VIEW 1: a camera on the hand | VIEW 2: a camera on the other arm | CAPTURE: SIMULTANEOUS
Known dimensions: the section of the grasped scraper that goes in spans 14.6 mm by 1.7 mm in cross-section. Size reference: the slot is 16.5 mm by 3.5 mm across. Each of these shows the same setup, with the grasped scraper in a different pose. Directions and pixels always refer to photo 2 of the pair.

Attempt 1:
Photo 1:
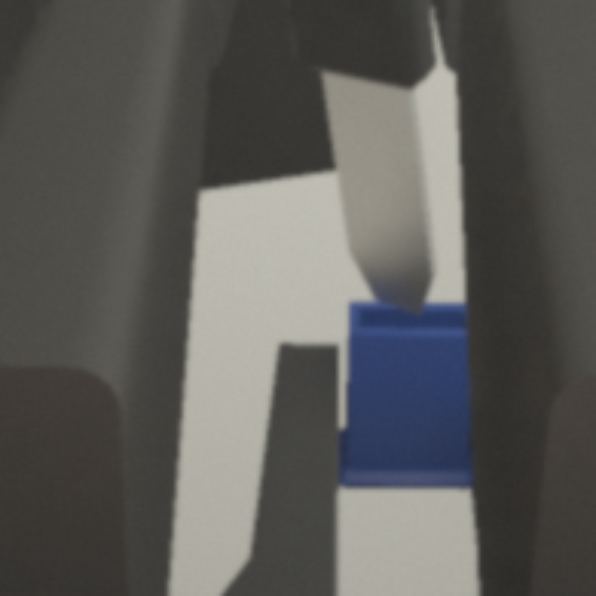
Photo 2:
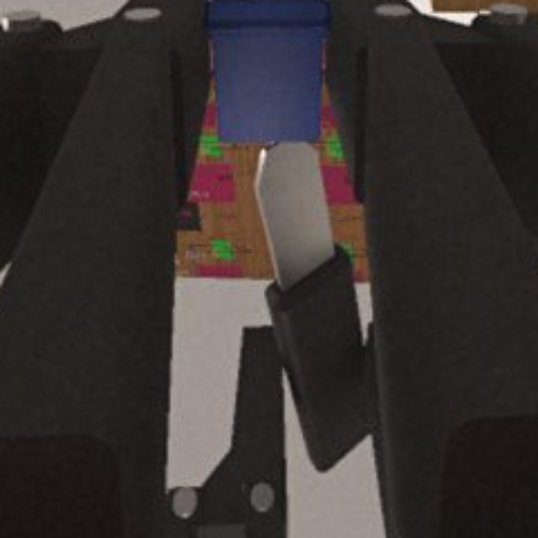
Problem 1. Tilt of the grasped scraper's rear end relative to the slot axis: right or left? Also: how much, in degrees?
8.9° right

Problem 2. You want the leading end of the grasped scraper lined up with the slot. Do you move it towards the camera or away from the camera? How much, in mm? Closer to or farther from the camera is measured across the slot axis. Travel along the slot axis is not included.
0 mm

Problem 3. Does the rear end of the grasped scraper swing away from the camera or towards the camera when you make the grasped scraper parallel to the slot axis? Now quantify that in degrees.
0.7° towards

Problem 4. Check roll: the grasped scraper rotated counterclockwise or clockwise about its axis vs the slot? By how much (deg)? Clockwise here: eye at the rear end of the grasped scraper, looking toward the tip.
32.0° clockwise

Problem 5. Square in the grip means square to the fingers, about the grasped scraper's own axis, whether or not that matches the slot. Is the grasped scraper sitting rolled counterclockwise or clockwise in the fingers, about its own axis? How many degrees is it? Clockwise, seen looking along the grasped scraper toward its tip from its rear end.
32.0° clockwise

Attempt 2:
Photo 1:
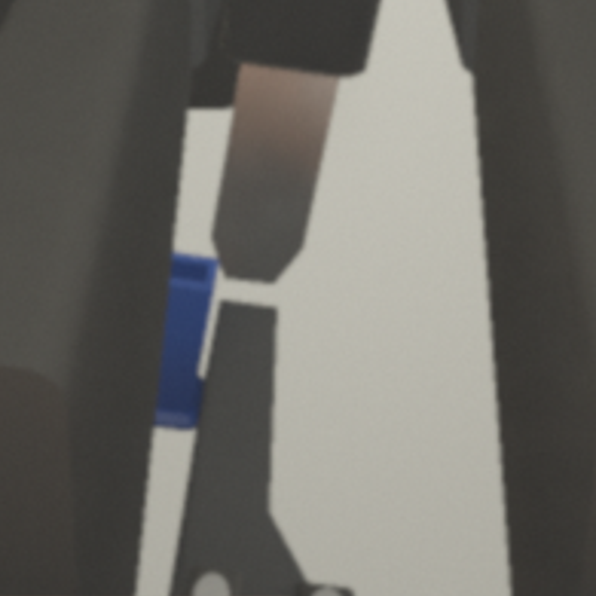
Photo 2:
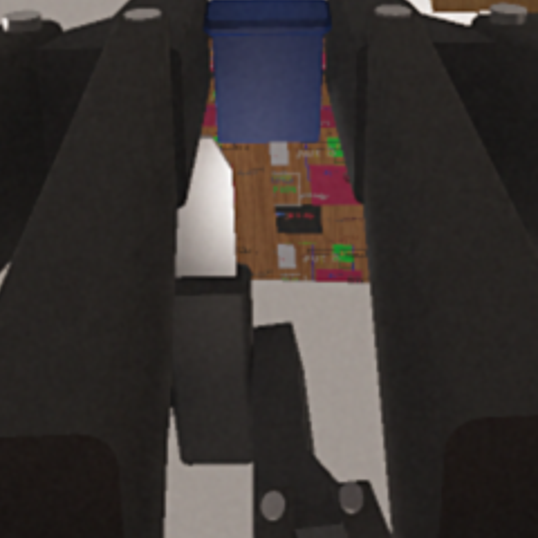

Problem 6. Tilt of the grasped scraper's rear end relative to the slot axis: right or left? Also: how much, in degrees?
0.0°

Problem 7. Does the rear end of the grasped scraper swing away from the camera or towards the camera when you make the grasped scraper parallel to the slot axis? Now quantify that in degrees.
0.0°

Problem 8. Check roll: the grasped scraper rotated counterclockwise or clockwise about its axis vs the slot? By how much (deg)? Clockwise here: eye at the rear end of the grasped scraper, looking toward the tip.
1.8° counterclockwise

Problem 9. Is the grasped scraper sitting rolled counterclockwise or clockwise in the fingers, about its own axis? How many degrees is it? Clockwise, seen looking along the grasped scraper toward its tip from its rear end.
1.7° counterclockwise

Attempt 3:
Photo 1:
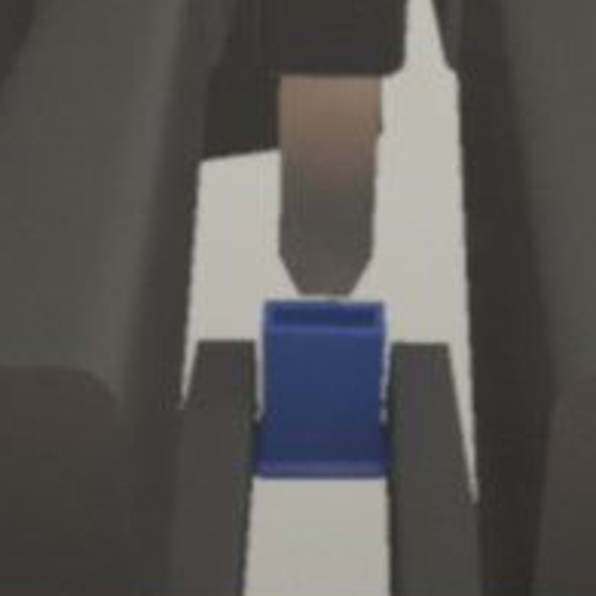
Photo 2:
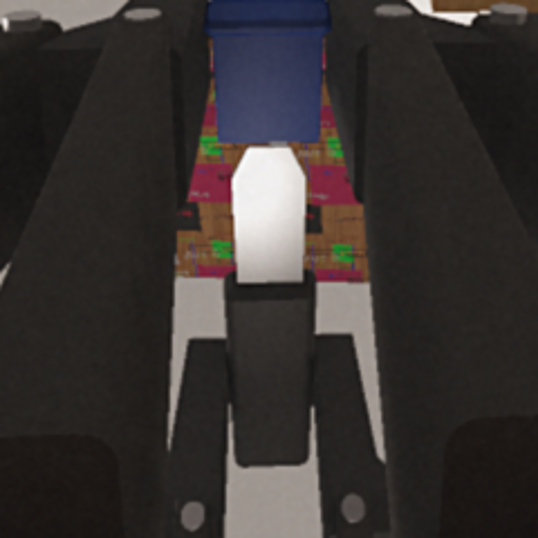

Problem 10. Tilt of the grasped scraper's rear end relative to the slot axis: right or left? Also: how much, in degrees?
0.0°

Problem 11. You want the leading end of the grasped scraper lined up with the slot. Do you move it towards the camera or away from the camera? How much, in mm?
0 mm

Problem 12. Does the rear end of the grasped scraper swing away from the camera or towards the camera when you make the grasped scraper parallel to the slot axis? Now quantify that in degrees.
0.0°

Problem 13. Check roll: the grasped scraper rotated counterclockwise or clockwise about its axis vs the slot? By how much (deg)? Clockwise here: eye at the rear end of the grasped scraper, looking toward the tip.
0.0°

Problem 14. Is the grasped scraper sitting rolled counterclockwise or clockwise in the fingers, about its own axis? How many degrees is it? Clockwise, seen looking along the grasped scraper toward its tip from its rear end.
0.0°

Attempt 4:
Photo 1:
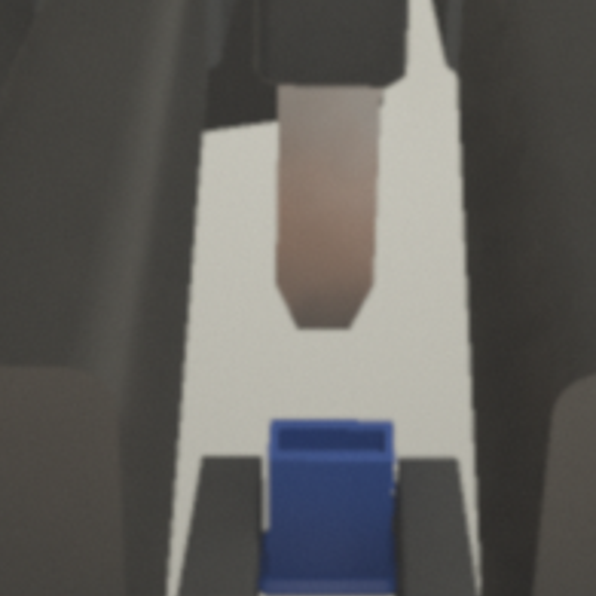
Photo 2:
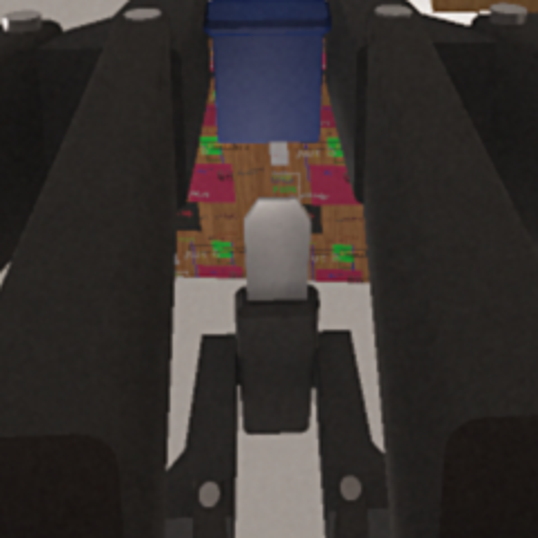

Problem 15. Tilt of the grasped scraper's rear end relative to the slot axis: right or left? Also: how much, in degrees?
0.2° left

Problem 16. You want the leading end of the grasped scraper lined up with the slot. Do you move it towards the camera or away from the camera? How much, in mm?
2 mm towards

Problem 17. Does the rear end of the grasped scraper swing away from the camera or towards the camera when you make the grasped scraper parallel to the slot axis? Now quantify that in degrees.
7.3° towards

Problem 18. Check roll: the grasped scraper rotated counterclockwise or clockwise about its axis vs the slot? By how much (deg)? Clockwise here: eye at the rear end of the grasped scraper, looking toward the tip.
0.0°

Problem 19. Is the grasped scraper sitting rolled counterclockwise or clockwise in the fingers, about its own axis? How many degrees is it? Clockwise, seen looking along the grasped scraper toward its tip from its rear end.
0.0°

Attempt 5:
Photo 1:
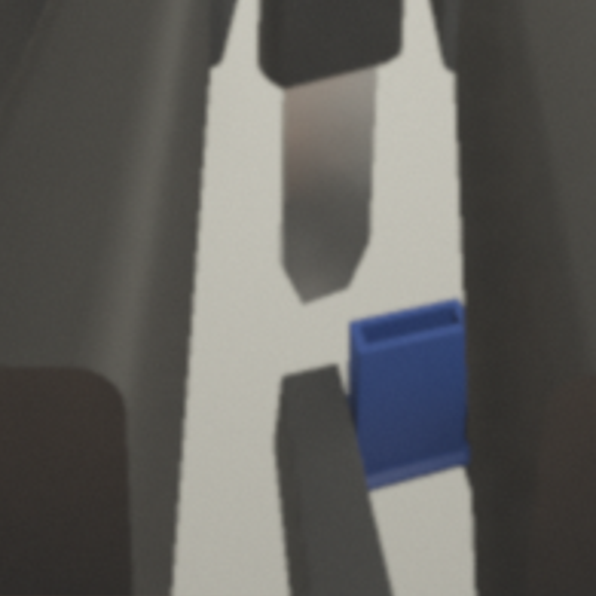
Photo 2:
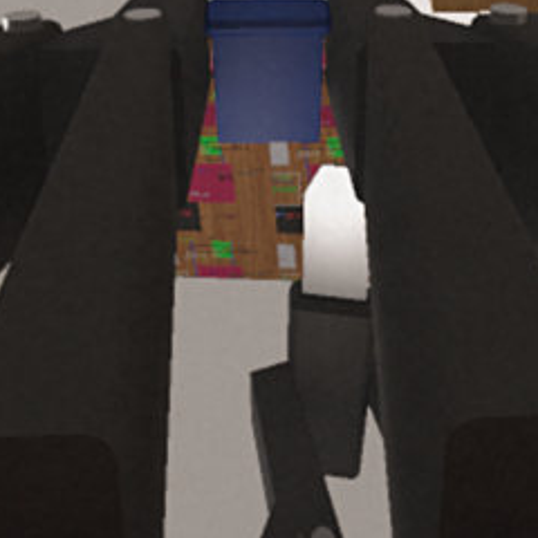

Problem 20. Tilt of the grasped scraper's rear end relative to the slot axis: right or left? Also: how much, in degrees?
0.0°

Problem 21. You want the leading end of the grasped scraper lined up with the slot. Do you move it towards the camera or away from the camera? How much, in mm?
1 mm towards

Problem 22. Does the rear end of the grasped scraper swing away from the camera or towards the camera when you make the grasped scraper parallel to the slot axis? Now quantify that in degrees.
0.0°

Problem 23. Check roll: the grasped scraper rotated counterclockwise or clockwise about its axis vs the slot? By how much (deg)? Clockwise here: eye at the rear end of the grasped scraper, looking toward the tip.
9.8° counterclockwise

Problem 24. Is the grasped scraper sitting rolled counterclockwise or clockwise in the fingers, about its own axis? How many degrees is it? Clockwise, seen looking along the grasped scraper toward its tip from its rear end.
25.2° counterclockwise
